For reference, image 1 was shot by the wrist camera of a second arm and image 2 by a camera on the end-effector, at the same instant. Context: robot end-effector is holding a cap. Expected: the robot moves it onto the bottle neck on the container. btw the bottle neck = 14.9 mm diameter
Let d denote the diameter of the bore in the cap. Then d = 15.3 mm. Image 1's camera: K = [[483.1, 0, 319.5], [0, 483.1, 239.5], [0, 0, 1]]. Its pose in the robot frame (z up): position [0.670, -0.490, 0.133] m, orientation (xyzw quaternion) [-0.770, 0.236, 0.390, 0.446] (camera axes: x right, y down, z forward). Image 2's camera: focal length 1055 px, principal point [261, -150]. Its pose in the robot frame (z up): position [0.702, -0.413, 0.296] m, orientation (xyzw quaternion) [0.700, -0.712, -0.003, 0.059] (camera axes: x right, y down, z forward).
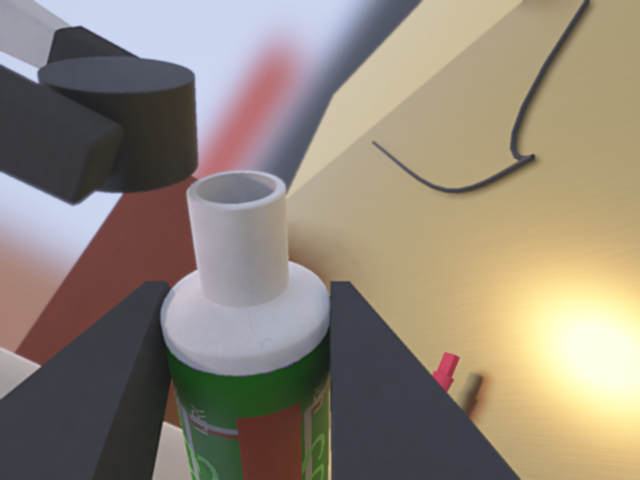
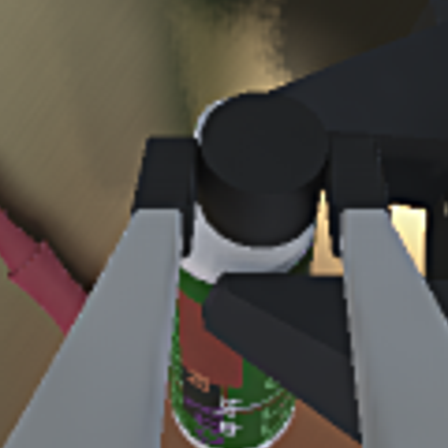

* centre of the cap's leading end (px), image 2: [258, 195]
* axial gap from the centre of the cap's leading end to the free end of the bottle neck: 4 mm
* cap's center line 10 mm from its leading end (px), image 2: [263, 152]
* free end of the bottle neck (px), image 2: [239, 132]
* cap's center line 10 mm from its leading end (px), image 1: [122, 94]
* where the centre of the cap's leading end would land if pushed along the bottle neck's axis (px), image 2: [258, 210]
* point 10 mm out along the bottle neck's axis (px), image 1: [230, 121]
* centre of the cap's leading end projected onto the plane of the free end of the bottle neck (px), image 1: [136, 193]
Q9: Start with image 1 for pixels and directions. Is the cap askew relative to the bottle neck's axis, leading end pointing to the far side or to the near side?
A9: far side
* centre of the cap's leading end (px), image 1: [130, 165]
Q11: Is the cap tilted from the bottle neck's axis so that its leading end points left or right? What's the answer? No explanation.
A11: left
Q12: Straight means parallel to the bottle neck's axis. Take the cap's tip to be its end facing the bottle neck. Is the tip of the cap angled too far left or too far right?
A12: Too far left
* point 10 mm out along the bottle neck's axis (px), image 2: [240, 95]
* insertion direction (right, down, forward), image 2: [-0.03, 0.76, 0.65]
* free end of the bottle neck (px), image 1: [236, 187]
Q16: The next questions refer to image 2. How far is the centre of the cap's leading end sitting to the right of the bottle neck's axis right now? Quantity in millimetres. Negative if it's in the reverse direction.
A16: 3
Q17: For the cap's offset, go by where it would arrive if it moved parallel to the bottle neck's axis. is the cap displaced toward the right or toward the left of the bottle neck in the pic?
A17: toward the right
